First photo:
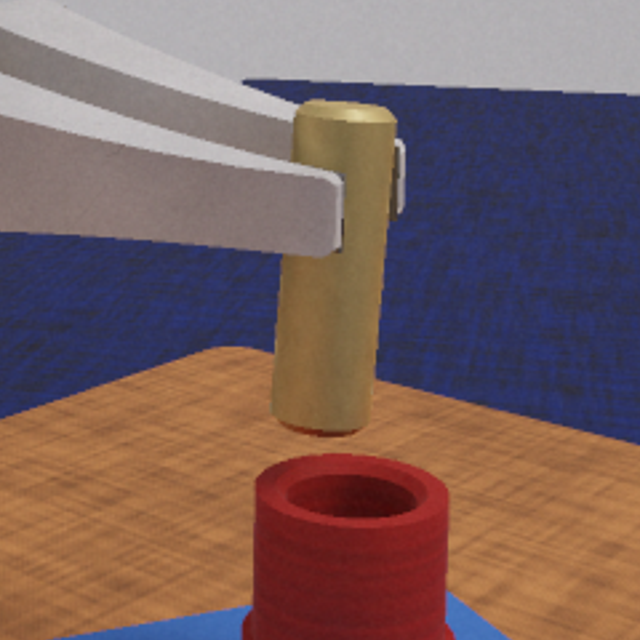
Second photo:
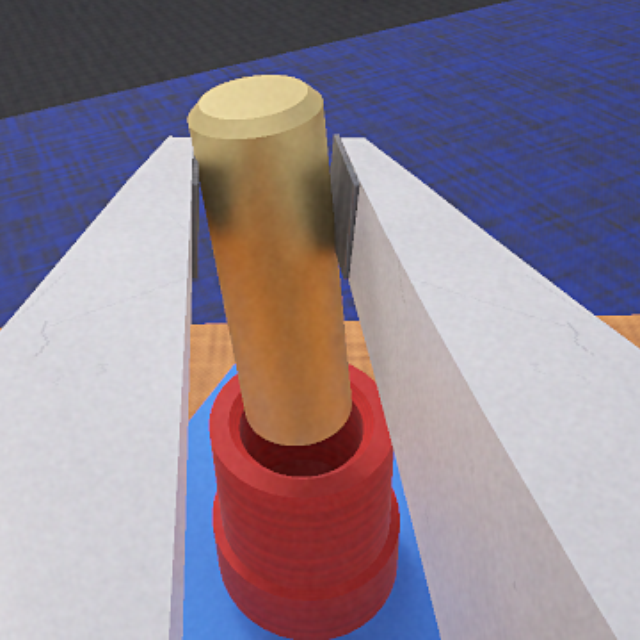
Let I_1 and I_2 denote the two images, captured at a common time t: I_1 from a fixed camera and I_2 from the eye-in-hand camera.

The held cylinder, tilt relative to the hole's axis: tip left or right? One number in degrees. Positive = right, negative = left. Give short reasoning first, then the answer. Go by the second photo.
Tip at [298, 411]
50 mm back along its center line: [261, 152]
If it were straight, that would be at [286, 155]
The difference has a component of 25.8 px left
At about 7.3 px/mm, that's 25.8 / 7.3 = 3.5 mm
Its top leans asin(3.5 / 50) = 4° that way, so its tip points right
So: 4

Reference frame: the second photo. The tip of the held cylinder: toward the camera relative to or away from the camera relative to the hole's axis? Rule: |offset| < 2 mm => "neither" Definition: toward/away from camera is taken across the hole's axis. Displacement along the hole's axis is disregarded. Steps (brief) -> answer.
The second photo: tip at [298, 411], hole at [300, 418]
The first photo: tip at [318, 424], hole at [351, 488]
Let g be the gap along the axis, d the offset away from the second photo's camera, and s the offset to the right in the second photo
s ≈ -0.2 mm
In the second photo it looks 1.1 mm out along the axis: 0.67 g + 0.75 d = 1.1
In the first photo it looks 10.8 mm out along the axis: 0.93 g - 0.19 d - 0.31 s = 10.8
Solving: g = 10.0 mm, d = -7.5 mm
So: toward

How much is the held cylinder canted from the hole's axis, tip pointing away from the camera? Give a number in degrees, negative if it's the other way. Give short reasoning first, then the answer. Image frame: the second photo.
If it were straight, the held cylinder would be seen about 42° from end-on
It's seen about 44° from end-on
Its top leans 44 - 42 = 2° away from the camera, so its tip points toward the camera
So: -2
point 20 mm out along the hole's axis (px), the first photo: [354, 379]
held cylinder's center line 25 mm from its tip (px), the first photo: [330, 289]
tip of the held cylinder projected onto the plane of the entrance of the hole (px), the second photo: [300, 450]
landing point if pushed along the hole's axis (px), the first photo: [317, 477]

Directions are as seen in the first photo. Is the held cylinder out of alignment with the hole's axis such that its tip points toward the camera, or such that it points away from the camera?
toward

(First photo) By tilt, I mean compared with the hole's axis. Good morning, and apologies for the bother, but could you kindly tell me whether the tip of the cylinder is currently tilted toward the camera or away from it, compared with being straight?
Toward
